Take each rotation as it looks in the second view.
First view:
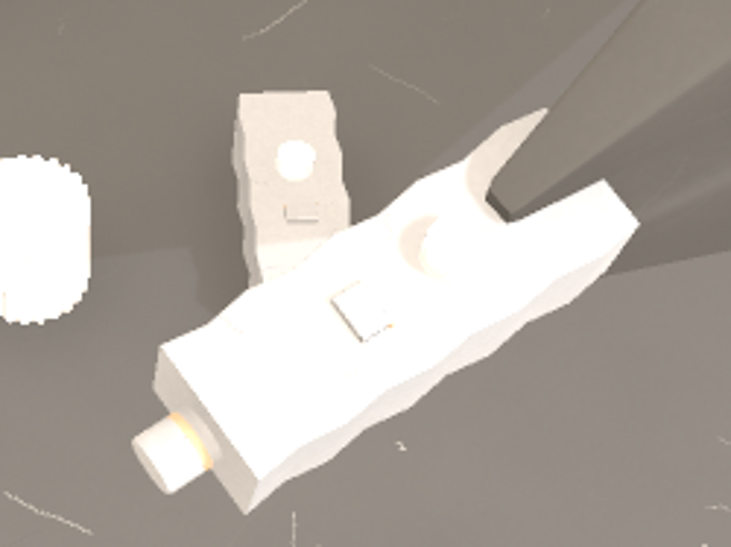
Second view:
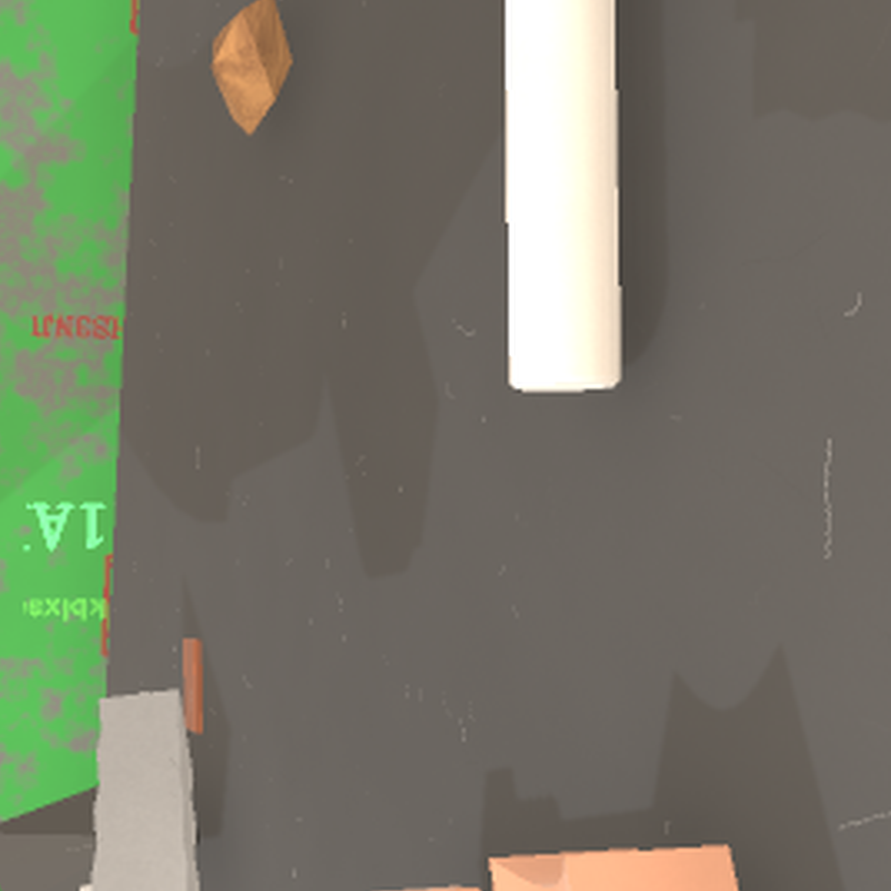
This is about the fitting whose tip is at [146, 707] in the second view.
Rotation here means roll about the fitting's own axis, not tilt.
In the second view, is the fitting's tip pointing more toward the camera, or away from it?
Away

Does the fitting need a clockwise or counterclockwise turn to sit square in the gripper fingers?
Clockwise

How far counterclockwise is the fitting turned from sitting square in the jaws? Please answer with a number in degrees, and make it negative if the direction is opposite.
8
